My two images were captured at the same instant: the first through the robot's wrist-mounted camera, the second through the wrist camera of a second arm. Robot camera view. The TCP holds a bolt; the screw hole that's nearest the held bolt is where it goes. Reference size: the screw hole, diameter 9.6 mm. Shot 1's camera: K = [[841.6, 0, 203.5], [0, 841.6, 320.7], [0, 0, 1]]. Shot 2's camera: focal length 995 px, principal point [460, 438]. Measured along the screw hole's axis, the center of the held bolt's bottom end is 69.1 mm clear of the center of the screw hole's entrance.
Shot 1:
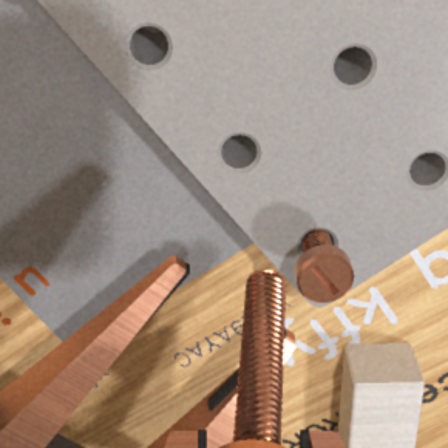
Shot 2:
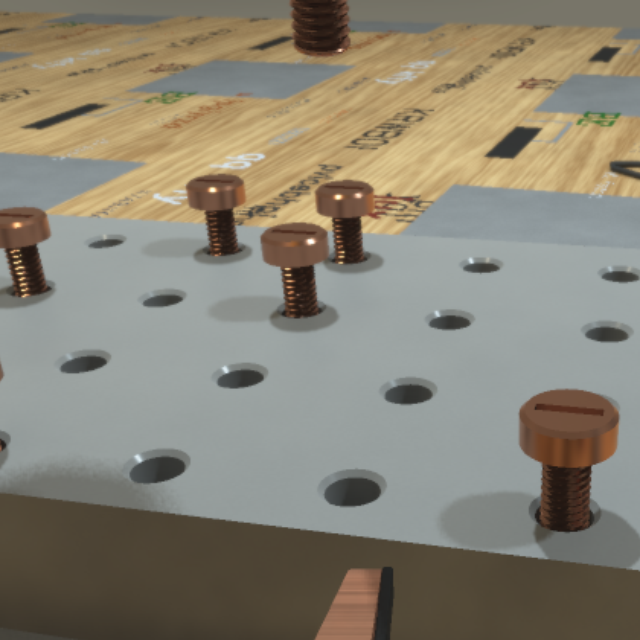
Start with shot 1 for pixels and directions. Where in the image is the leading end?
[266, 283]

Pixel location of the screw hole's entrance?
[239, 153]

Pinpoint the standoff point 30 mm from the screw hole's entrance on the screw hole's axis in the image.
[243, 205]

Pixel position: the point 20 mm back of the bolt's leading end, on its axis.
[261, 360]

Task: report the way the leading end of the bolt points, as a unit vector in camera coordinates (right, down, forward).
[0.09, -0.71, 0.70]

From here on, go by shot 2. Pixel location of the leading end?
[322, 46]

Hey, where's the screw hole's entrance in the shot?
[352, 487]

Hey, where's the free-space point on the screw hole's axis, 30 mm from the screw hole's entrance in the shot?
[338, 322]

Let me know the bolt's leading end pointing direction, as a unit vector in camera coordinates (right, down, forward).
[-0.03, 0.74, 0.67]

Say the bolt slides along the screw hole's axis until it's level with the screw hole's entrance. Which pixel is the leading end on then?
[356, 474]

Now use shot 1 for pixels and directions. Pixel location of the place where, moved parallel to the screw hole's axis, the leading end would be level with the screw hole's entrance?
[250, 143]

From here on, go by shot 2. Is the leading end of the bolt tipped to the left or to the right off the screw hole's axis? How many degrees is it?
1 degree left

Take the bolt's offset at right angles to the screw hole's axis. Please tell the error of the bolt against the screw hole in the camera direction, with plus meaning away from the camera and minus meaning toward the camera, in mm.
+4 mm

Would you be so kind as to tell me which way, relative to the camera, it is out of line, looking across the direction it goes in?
Away from the camera

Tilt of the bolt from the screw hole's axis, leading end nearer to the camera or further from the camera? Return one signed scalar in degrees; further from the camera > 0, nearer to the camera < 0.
12

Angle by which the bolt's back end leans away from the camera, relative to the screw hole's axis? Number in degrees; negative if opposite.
-12
